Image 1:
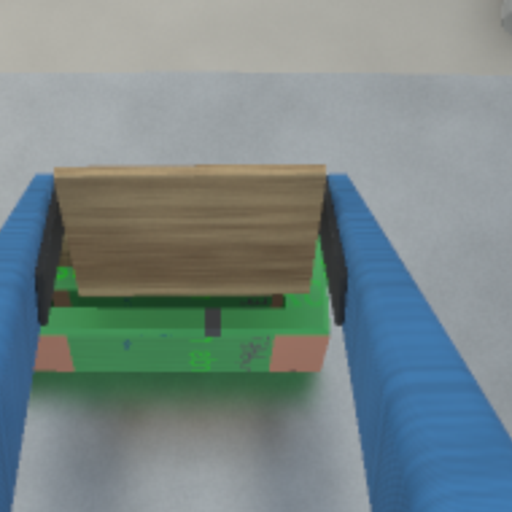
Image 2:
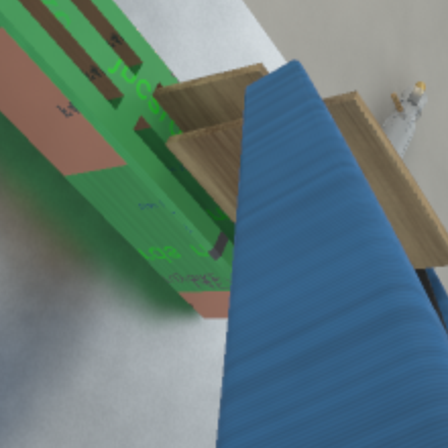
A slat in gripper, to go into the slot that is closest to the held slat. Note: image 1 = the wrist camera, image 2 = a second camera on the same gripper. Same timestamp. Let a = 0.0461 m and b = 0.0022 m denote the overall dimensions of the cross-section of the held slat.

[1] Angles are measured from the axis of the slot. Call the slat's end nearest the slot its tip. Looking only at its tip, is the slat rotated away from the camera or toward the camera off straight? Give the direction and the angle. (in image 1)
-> Toward the camera, 2°
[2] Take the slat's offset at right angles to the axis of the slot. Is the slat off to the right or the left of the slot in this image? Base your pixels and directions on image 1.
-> The right
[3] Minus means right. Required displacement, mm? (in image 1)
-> 5.5 mm
